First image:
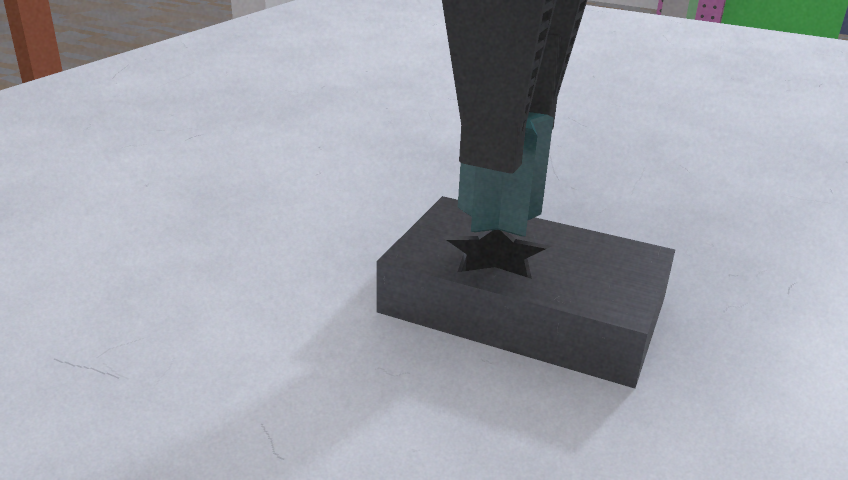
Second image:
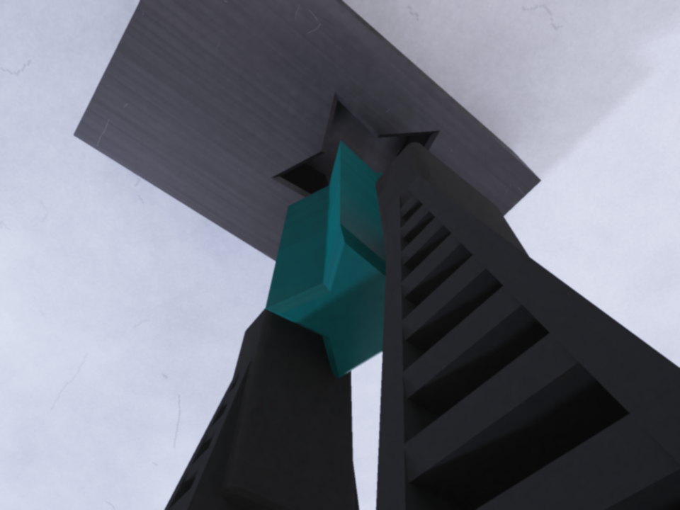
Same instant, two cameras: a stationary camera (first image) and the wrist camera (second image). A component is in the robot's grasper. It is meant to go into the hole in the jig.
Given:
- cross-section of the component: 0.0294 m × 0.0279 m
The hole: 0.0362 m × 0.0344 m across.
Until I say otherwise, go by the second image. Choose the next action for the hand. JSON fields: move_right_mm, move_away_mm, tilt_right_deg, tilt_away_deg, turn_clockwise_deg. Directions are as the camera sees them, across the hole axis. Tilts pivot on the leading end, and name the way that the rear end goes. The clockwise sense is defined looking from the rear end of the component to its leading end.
{"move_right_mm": 0.6, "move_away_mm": -1.1, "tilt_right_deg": 0, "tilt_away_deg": 0, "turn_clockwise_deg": 0}
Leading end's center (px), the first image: (498, 219)
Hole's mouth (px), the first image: (495, 250)
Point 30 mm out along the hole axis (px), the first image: (503, 172)
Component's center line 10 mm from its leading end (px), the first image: (501, 193)
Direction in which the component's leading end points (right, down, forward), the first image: [-0.04, 0.87, 0.48]
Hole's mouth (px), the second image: (360, 180)
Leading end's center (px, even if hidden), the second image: (360, 205)
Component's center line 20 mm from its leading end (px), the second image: (364, 254)
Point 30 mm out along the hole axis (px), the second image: (367, 244)
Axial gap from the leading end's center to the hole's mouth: 11.4 mm
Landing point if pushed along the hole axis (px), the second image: (358, 185)
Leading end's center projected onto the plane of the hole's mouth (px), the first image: (496, 248)
